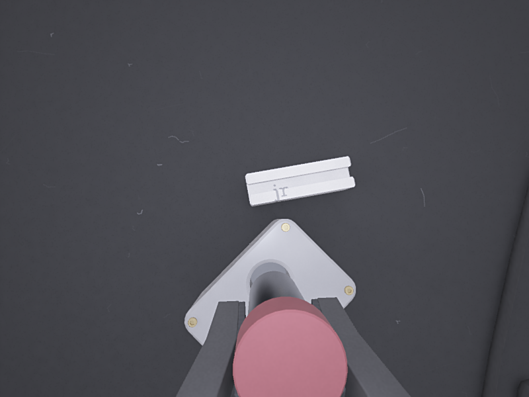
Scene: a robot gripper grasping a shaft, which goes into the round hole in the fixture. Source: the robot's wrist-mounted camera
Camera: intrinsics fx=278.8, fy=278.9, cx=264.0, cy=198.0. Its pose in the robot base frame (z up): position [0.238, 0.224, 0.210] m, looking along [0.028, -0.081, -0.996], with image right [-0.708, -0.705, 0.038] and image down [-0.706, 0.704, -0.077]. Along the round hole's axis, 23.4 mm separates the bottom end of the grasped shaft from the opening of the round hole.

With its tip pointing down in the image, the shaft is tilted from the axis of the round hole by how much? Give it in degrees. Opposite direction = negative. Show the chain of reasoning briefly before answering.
Tip at (273, 296)
50 mm back along its center line: (286, 349)
If it were straight, that would be at (287, 346)
The difference has a component of 3.1 px down in the image
At about 3.84 px/mm, that's 3.1 / 3.84 = 0.8 mm
Its back end leans asin(0.8 / 50) = 1° that way, so its tip points up in the image
Answer: -1
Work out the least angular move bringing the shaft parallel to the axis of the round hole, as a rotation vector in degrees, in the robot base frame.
[1, 0, 0]
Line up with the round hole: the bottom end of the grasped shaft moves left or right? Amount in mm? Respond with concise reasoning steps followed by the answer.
Tip at (273, 296), round hole at (270, 284)
Gap along the axis ≈ 23.4 mm
Pushed straight in, it lands at (270, 284)
Its miss has a component of 0.0 px right
Scale that way ≈ 1.87 px/mm
Offset = 0.0 / 1.87 = 0.0 mm
Answer: 0.0 mm
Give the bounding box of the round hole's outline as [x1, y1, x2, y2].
[249, 263, 291, 305]
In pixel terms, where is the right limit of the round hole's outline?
(291, 284)
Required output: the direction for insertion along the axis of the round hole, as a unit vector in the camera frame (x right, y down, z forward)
[-0.04, 0.08, 1.00]
